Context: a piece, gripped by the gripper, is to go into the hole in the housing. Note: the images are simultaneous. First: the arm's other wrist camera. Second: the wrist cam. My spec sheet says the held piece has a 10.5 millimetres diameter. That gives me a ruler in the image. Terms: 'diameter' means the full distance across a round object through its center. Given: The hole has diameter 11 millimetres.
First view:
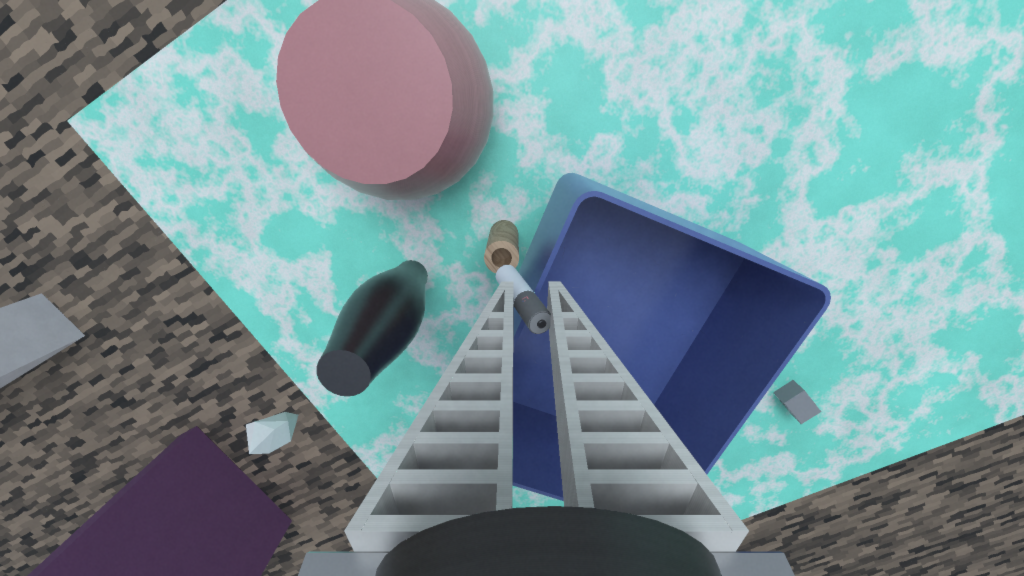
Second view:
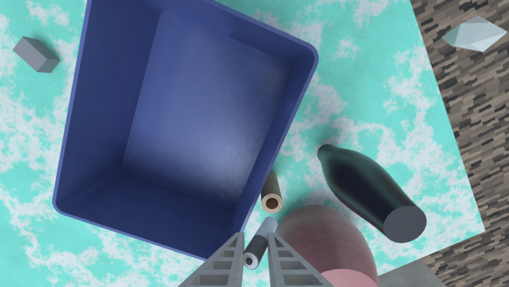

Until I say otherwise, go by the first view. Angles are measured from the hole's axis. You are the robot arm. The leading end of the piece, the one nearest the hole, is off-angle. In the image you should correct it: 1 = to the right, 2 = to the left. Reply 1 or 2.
1
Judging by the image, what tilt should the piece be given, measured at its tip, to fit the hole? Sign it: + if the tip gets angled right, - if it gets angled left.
20°
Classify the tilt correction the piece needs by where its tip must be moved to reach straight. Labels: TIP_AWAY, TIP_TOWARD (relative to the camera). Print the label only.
TIP_AWAY
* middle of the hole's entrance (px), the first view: (501, 257)
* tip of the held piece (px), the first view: (506, 274)
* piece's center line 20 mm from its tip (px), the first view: (520, 294)
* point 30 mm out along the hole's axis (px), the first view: (499, 276)
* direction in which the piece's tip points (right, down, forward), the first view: [-0.33, -0.45, 0.83]
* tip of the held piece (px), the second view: (270, 223)
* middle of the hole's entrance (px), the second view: (272, 203)
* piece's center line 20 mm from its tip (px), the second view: (262, 237)
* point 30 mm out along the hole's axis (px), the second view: (275, 225)
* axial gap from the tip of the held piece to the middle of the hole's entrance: 27.2 mm
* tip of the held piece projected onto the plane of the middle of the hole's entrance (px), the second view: (268, 203)
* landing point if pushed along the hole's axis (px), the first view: (507, 257)
